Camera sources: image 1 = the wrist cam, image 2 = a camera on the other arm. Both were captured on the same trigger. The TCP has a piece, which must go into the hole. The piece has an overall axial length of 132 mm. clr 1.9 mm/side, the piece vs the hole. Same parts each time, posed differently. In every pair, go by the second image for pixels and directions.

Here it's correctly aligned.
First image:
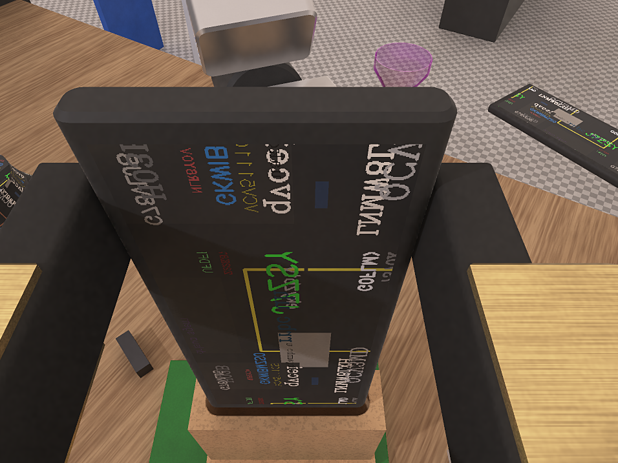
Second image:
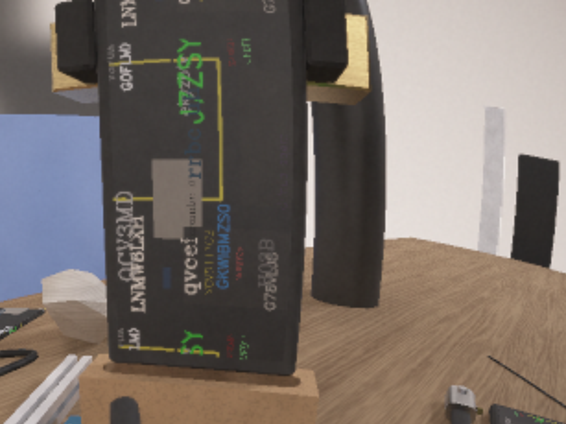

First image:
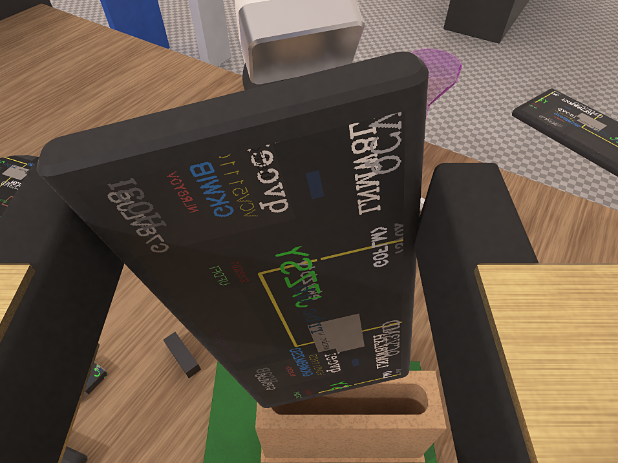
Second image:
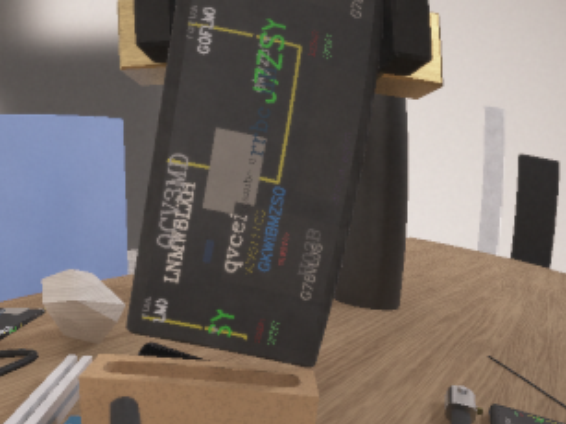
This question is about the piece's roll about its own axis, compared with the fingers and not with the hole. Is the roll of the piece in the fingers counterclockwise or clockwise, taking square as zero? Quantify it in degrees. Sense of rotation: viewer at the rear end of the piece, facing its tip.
counterclockwise, 10°

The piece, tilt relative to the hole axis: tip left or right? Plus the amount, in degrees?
left, 10°

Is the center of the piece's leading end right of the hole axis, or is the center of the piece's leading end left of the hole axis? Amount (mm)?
right, 6.4 mm

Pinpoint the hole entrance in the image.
[200, 372]

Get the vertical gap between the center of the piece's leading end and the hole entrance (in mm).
9.8 mm

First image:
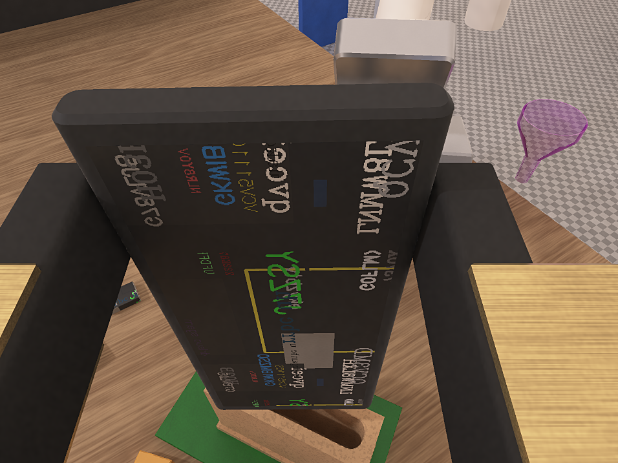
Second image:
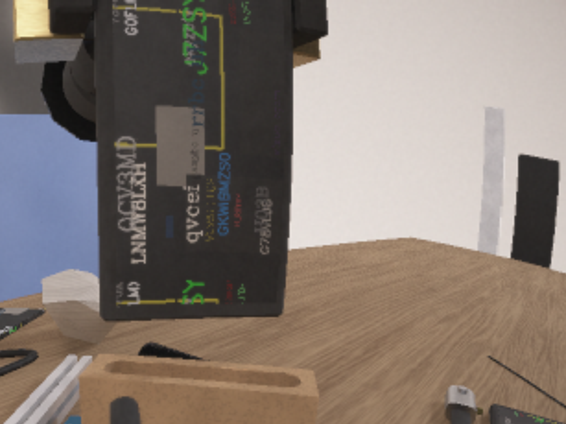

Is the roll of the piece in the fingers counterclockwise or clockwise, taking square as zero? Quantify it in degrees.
0°

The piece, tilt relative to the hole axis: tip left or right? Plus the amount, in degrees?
left, 1°

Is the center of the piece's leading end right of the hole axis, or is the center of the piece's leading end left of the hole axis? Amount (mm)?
left, 2.2 mm

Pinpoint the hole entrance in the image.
[200, 372]

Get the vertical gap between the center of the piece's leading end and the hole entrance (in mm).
17.7 mm

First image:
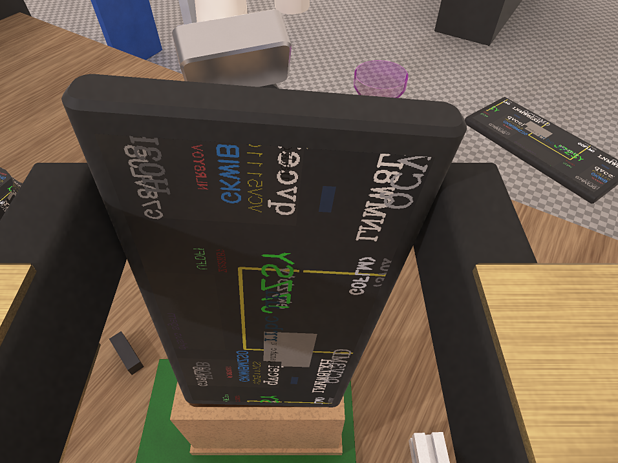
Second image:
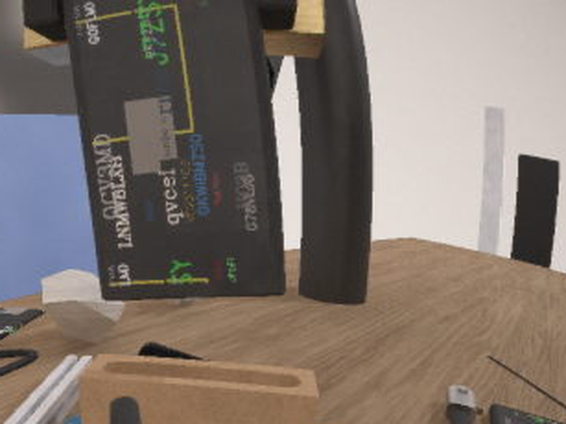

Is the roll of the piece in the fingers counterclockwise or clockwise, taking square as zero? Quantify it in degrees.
0°

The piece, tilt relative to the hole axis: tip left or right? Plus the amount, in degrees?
right, 5°

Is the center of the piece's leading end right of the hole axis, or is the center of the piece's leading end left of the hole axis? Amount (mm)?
left, 3.2 mm

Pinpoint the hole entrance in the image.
[200, 372]

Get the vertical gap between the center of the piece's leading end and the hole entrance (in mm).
22.8 mm

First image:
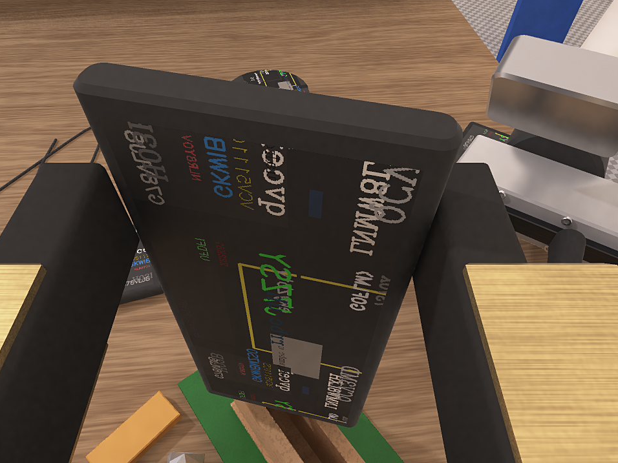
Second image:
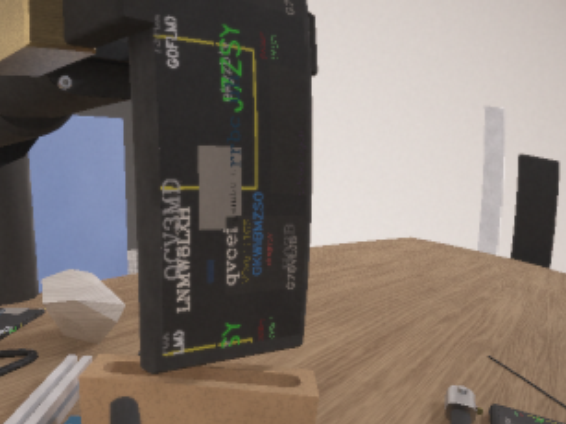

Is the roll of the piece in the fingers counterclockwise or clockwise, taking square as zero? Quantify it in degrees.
clockwise, 13°

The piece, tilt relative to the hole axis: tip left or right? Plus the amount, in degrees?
0°

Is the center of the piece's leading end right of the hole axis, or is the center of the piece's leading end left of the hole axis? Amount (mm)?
right, 8.6 mm

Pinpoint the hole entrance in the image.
[200, 372]

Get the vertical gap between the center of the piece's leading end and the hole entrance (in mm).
6.0 mm
